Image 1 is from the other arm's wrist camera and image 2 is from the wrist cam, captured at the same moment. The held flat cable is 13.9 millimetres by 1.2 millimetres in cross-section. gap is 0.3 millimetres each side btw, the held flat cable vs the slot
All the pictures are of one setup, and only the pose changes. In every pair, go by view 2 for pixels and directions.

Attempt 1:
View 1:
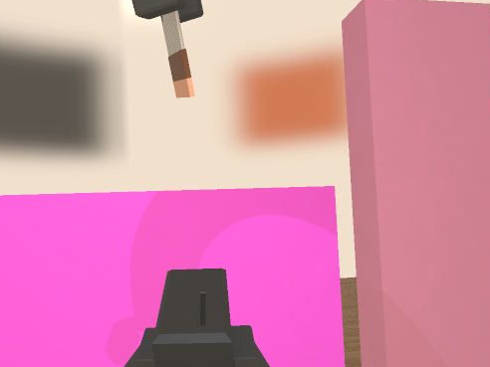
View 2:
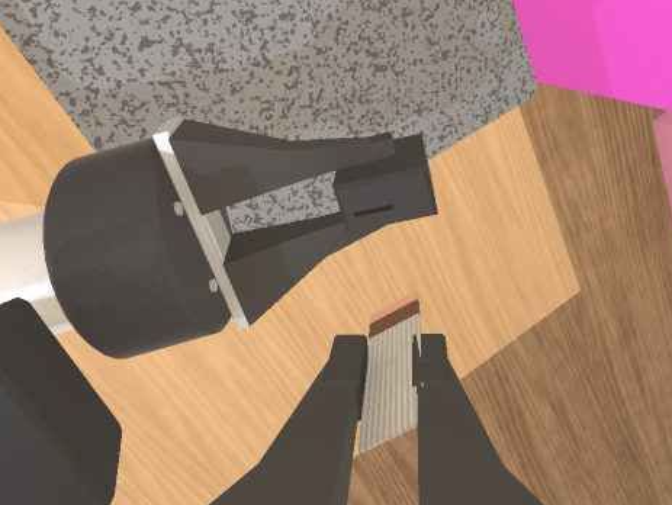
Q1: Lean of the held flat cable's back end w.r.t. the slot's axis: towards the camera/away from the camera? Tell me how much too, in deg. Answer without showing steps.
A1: 8 degrees towards

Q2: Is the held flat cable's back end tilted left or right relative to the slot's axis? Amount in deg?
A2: 1 degree left

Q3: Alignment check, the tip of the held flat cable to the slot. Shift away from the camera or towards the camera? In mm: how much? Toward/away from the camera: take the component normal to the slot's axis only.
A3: 3.6 mm away

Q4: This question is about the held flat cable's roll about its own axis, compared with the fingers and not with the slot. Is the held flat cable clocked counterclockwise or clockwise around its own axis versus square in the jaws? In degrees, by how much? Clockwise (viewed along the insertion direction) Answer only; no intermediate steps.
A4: 29 degrees counterclockwise

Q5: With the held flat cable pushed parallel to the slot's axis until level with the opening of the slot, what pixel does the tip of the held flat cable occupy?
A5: [392, 202]

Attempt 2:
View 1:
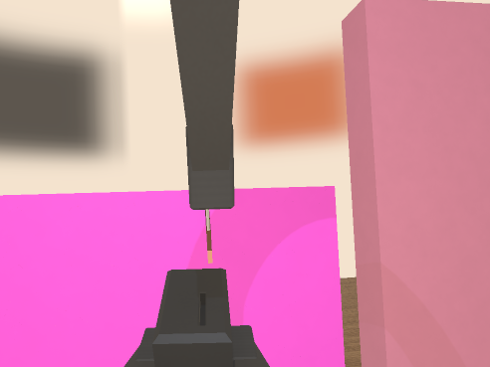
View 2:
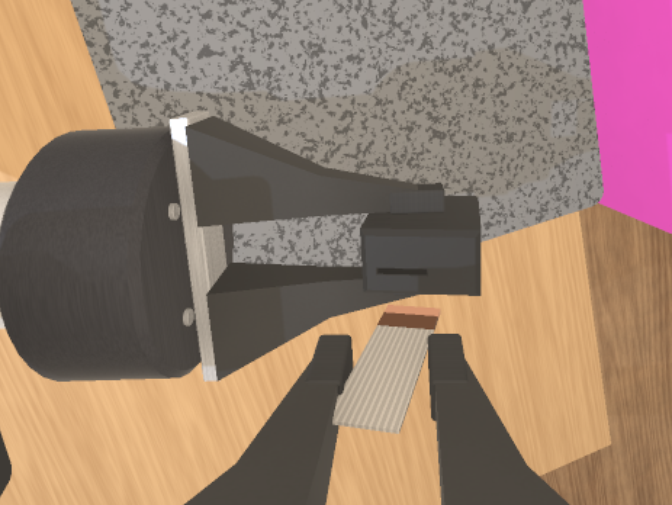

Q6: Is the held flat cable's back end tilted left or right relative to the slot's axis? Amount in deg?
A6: 7 degrees left

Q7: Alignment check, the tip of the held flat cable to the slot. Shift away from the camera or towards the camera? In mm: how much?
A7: 1.3 mm towards

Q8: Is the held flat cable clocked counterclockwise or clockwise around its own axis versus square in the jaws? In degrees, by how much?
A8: 2 degrees counterclockwise

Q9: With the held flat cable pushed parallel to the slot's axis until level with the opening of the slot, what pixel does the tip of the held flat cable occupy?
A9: [419, 280]

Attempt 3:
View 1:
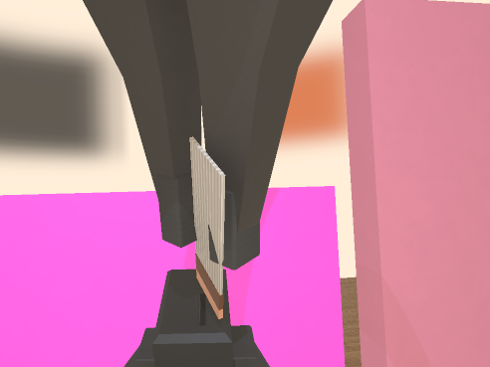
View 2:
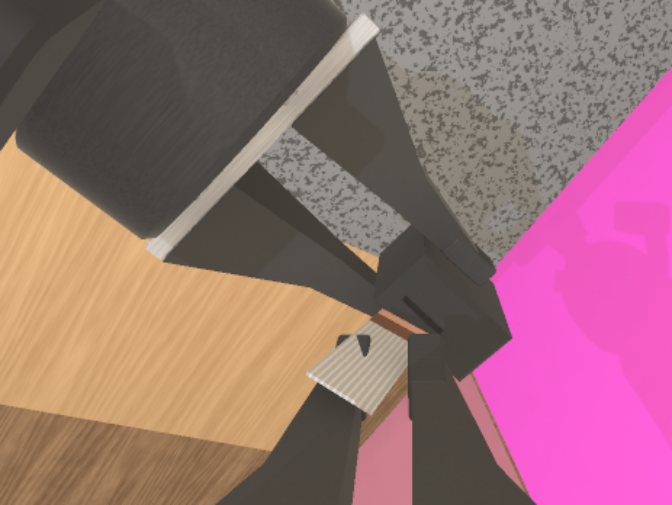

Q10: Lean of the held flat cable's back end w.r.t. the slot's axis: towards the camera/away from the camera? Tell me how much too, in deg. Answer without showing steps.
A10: 14 degrees towards

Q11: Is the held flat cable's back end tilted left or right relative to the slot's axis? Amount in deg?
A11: 15 degrees left

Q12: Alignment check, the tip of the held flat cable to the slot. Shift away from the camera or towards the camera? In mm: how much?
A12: 1.8 mm away

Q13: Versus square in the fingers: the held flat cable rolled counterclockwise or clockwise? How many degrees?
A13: 25 degrees clockwise

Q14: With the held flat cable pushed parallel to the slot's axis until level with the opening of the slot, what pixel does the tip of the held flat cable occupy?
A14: [405, 310]

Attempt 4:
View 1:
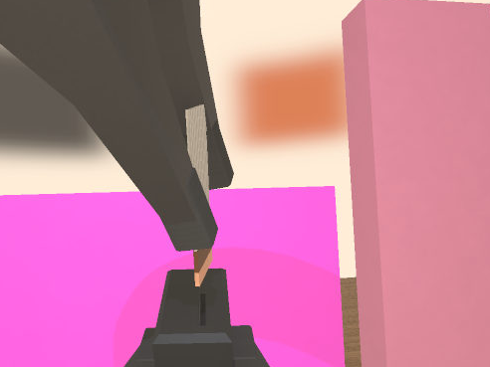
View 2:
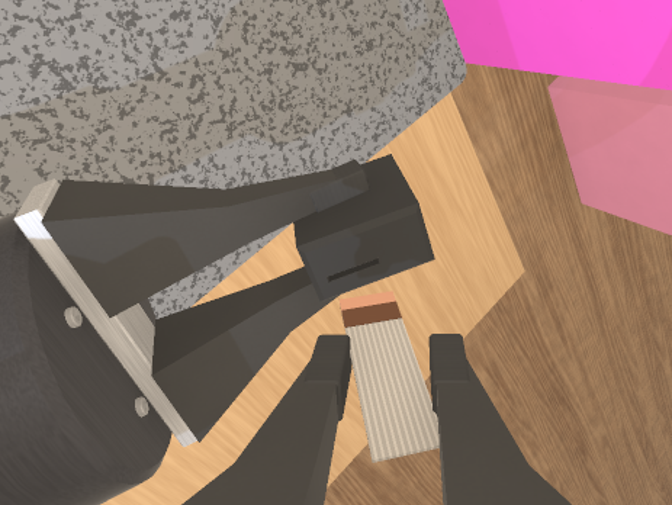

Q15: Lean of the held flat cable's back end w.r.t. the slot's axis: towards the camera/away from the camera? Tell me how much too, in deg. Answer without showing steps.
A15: 0 degrees

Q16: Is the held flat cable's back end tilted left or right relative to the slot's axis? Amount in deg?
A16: 0 degrees

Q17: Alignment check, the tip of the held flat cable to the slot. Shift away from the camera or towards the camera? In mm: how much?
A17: 0.9 mm towards

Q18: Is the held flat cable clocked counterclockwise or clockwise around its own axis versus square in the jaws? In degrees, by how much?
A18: 2 degrees clockwise

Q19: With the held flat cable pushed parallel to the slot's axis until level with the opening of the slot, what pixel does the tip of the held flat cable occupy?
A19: [359, 271]
